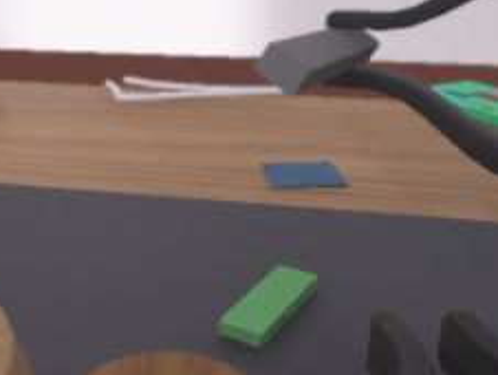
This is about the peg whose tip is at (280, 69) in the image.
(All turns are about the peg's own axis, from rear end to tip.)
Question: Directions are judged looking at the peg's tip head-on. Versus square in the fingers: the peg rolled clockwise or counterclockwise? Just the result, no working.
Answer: Clockwise
